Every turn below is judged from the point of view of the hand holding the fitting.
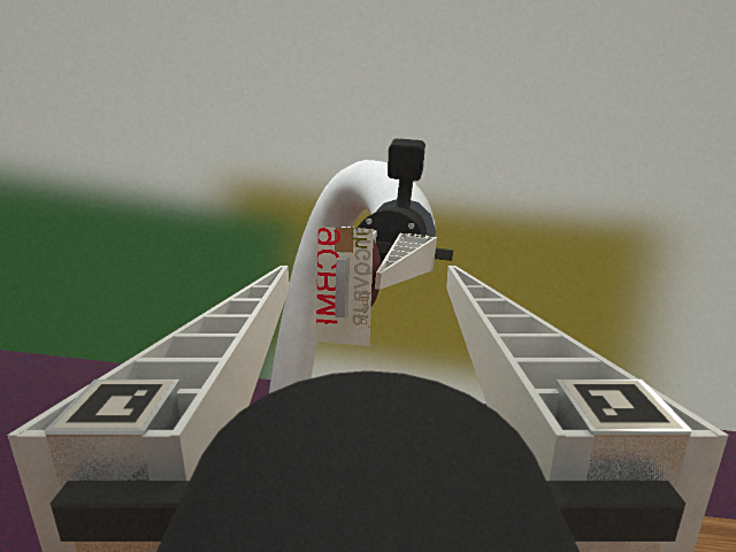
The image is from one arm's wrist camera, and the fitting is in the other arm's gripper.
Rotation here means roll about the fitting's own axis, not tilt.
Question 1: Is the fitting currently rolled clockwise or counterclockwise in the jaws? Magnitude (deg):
4° clockwise

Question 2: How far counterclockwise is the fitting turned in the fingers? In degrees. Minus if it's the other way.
-4

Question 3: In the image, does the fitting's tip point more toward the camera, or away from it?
toward
